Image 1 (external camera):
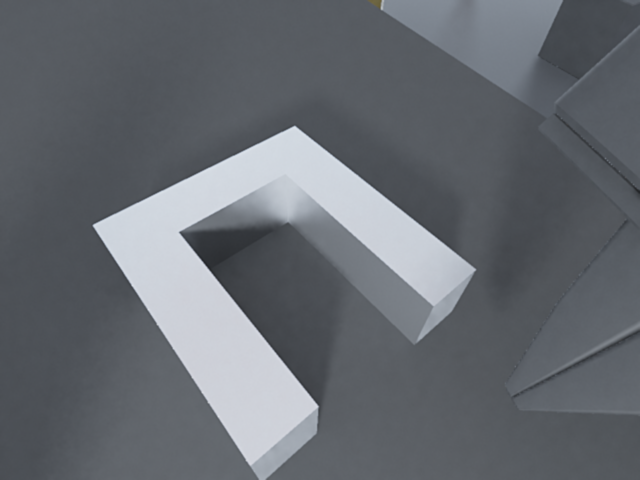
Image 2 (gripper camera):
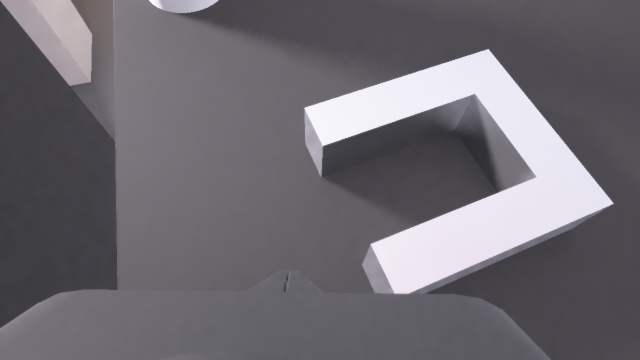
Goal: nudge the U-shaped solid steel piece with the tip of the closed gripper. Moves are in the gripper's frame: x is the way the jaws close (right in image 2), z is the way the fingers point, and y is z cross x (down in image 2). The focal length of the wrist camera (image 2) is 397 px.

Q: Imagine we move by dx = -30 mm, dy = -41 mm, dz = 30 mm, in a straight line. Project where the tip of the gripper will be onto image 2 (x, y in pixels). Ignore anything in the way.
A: [228, 166]

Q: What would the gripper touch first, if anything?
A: Nothing

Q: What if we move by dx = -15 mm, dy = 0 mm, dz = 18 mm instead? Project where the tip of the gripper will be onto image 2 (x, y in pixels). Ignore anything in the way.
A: [258, 260]
